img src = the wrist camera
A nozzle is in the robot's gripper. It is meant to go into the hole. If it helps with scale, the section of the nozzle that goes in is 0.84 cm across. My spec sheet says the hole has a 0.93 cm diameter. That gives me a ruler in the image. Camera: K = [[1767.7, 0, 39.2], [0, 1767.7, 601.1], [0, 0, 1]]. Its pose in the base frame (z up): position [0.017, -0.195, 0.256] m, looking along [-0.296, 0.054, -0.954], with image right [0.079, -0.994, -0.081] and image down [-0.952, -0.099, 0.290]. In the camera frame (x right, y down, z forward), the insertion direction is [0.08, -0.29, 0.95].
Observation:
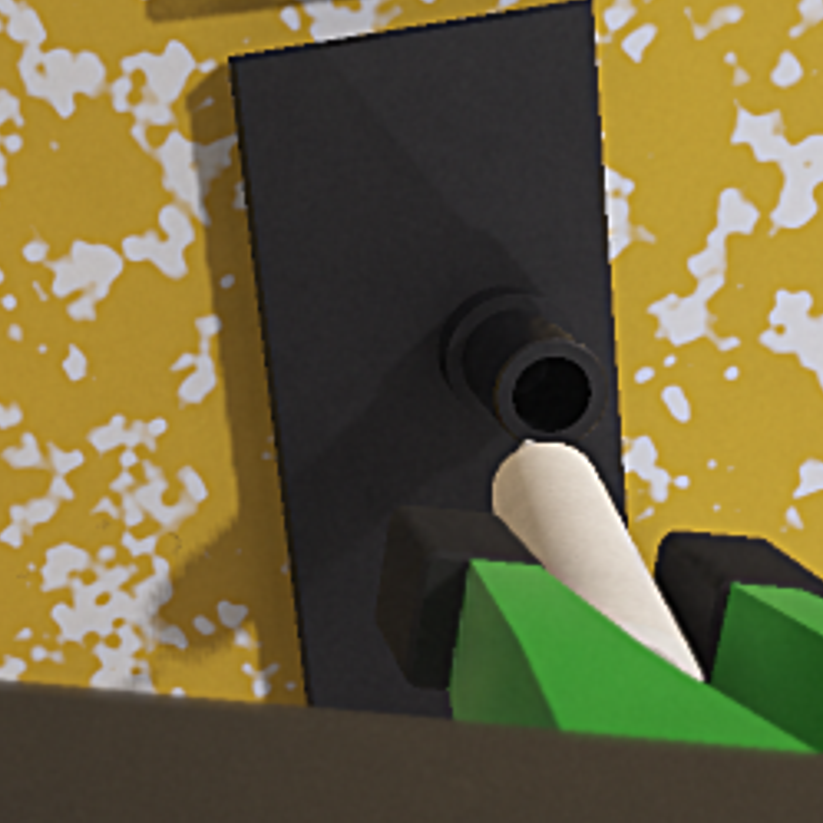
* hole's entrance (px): (551, 394)
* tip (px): (527, 447)
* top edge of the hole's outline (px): (554, 356)
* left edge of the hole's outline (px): (512, 394)
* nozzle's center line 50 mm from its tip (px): (564, 546)
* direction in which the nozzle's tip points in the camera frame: [0.19, -0.27, 0.94]
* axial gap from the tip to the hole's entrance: 2.7 mm
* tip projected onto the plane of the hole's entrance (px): (523, 442)
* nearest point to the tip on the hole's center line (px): (556, 398)
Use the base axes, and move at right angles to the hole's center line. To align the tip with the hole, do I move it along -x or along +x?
+x
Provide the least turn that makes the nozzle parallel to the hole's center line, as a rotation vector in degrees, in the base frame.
[7, -1, 0]
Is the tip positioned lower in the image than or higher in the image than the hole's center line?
lower
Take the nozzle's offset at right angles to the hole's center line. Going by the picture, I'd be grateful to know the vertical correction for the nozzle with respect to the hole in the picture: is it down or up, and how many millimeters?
Up, 5.9 mm
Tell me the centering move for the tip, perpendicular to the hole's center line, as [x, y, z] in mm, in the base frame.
[6.1, -2.3, 0.0]
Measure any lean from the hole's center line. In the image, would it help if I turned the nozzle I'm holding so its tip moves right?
No
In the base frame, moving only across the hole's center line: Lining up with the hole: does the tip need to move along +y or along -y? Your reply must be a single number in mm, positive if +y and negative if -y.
-2.3
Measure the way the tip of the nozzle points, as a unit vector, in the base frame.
[-0.01, -0.11, -0.99]
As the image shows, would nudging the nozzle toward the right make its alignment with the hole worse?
No
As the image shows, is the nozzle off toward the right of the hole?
No
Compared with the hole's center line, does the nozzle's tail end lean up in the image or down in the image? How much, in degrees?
up, 1.1°
